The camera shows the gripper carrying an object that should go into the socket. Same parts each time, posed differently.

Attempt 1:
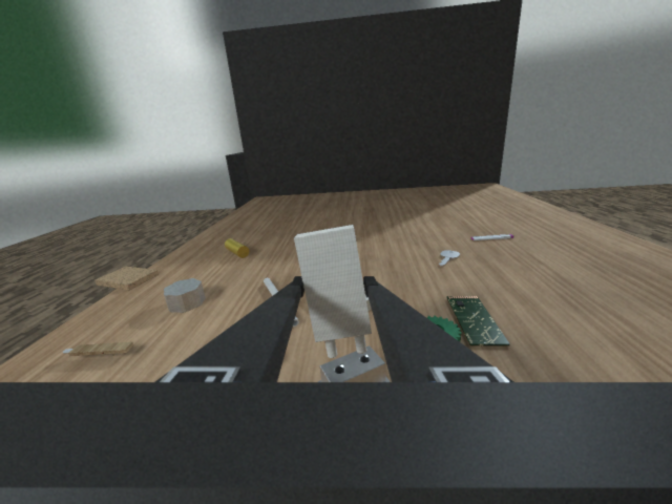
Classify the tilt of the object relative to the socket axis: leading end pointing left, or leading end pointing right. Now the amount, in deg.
Right, 6.1°

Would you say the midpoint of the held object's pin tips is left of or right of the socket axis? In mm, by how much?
Left, 2.6 mm

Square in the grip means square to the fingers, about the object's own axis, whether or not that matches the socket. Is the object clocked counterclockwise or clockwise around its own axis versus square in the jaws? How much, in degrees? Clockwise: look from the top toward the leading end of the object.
Clockwise, 1.9°

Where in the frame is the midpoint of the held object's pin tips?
(347, 353)

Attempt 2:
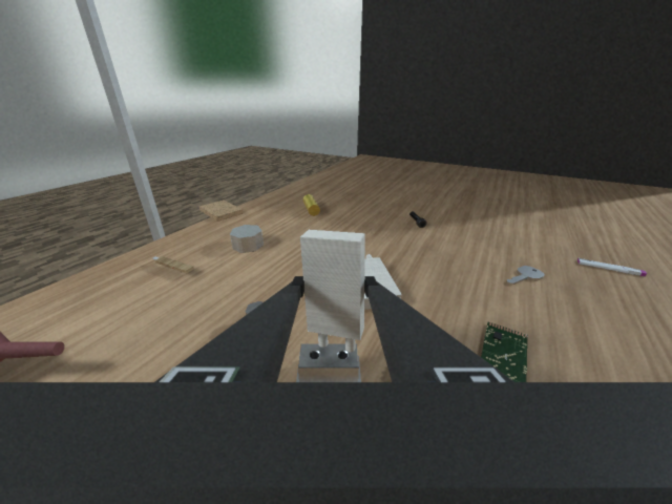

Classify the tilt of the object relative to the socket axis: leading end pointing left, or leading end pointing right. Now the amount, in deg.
Right, 1.7°

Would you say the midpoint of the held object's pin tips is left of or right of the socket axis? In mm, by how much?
Right, 5.0 mm

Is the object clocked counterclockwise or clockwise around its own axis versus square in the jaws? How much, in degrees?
Clockwise, 16.5°

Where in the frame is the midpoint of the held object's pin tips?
(336, 347)
